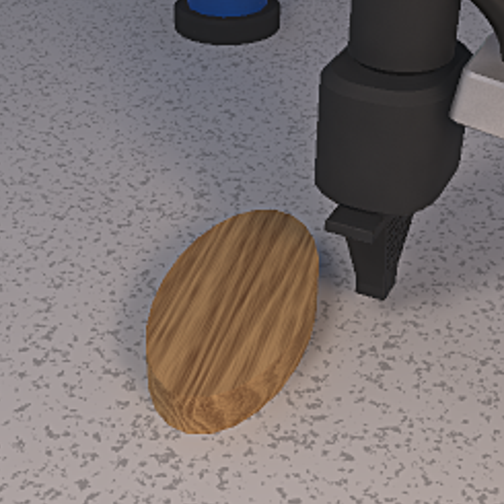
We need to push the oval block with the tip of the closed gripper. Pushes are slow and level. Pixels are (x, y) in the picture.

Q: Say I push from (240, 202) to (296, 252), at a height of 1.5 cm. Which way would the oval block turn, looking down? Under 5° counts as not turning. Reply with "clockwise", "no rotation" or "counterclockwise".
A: clockwise
